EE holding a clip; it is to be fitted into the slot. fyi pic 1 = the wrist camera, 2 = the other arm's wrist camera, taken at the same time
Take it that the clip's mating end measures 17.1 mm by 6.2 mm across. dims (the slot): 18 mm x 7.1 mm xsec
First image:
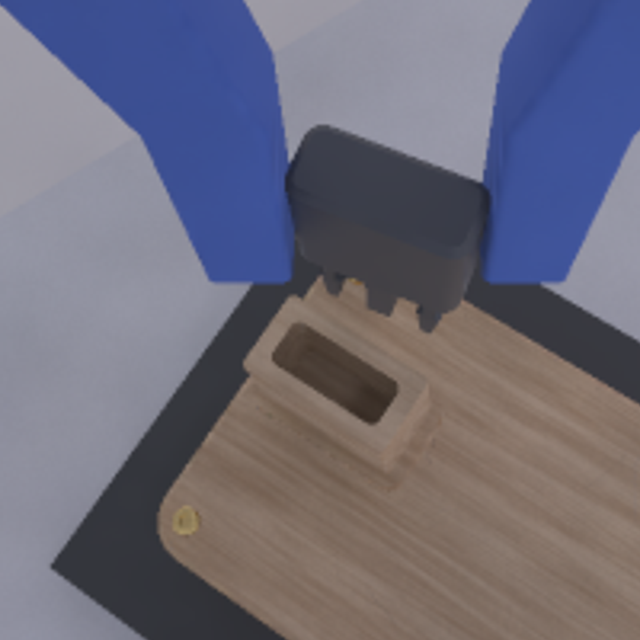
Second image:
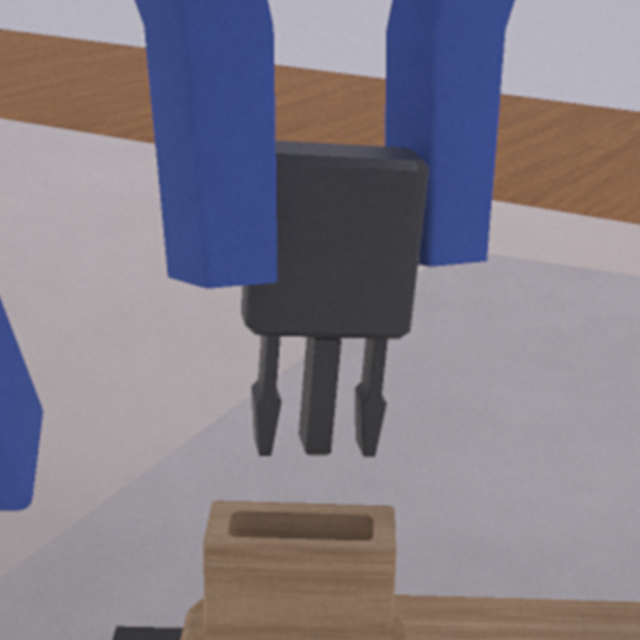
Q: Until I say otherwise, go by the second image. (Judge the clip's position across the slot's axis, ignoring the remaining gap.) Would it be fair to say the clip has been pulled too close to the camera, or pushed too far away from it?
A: pushed
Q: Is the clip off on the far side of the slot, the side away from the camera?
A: Yes
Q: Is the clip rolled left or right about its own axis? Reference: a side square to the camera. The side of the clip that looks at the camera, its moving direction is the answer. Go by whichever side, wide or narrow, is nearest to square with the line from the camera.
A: right
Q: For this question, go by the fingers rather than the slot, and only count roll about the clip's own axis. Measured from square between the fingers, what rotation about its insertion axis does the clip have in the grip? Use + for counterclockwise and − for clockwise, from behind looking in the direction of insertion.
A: -22°
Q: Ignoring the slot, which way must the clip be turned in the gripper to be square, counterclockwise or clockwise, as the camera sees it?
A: It must be turned counterclockwise in the gripper.
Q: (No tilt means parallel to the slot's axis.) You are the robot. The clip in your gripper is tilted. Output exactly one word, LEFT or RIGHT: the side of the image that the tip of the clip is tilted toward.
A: LEFT
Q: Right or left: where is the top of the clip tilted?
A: right
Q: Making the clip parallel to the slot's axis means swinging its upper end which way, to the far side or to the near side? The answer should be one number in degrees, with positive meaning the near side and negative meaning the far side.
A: +1
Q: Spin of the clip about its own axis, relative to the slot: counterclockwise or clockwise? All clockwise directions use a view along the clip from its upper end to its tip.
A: counterclockwise
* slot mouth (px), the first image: (334, 372)
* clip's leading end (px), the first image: (387, 293)
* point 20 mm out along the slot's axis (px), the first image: (317, 334)
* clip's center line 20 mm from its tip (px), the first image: (387, 246)
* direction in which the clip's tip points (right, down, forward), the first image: [0.00, 0.34, 0.94]
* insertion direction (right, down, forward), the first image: [0.06, 0.36, 0.93]
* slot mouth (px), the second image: (301, 525)
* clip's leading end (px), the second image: (314, 447)
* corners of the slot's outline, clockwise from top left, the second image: (231, 510), (373, 514), (373, 541), (226, 536)
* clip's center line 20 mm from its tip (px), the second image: (327, 301)
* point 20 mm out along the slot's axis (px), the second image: (304, 376)
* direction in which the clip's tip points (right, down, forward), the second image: [-0.09, 0.91, 0.39]
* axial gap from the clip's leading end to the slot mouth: 5.2 mm
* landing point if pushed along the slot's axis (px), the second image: (313, 483)
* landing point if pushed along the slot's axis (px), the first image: (389, 304)
